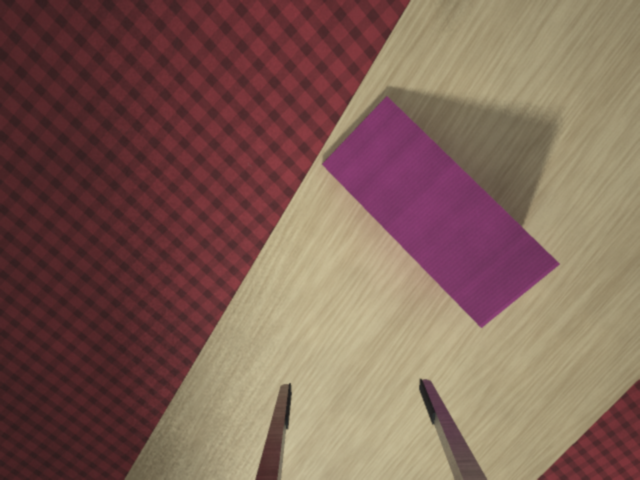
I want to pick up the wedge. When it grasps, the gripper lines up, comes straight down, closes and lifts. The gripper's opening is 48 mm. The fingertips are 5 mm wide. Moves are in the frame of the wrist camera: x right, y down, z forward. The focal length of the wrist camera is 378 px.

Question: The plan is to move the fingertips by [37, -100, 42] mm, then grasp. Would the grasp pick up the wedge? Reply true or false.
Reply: false

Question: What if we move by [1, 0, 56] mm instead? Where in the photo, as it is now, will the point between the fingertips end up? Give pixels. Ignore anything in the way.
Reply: [346, 344]

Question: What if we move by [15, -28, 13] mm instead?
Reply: [388, 305]
